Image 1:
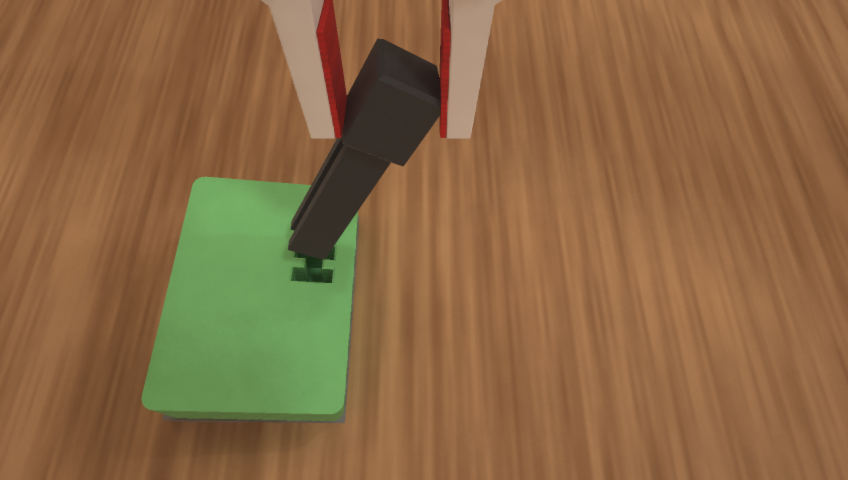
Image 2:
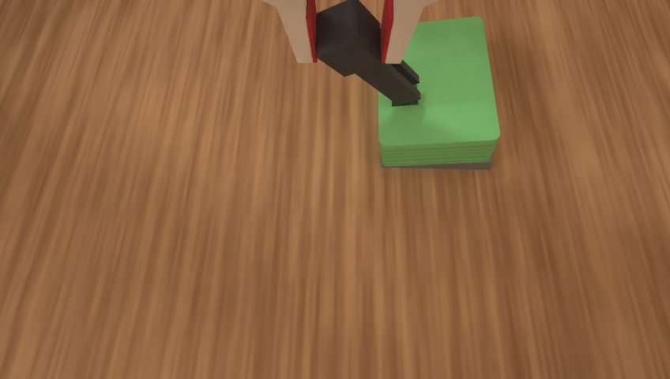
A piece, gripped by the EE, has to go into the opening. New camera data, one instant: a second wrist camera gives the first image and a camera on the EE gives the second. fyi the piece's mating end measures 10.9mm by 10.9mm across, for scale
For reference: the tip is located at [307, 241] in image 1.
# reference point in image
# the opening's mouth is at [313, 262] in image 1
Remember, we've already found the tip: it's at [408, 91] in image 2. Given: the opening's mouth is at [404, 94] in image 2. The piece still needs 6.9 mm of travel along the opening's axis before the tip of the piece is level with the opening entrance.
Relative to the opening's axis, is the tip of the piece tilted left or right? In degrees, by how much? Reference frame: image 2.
Right, 21.5°

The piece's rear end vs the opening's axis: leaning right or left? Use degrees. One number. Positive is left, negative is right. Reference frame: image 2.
21.5

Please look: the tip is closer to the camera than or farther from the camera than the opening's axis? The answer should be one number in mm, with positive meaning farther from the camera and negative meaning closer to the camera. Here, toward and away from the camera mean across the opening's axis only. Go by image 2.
-4

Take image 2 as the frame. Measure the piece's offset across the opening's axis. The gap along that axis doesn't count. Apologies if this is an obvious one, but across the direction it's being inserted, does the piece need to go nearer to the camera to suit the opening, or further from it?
further

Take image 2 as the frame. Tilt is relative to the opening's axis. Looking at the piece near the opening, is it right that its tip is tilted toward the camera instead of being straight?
No
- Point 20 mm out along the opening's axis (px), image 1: [309, 234]
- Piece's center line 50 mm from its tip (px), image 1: [384, 115]
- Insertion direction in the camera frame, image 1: [-0.15, 0.42, 0.90]
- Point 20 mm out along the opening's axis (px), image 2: [404, 65]
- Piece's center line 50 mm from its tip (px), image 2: [354, 43]
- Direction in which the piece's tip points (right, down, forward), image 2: [0.53, 0.11, 0.84]
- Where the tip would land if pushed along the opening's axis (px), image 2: [408, 100]
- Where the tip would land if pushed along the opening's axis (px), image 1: [308, 251]
